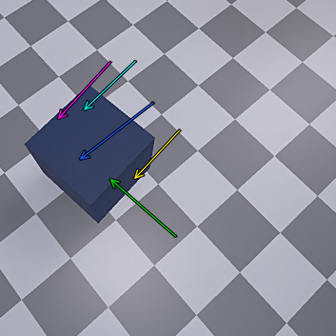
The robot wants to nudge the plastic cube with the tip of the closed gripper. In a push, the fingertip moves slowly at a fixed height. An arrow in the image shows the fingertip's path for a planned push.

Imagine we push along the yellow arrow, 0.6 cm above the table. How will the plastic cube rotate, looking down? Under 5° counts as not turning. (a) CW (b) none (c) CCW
a
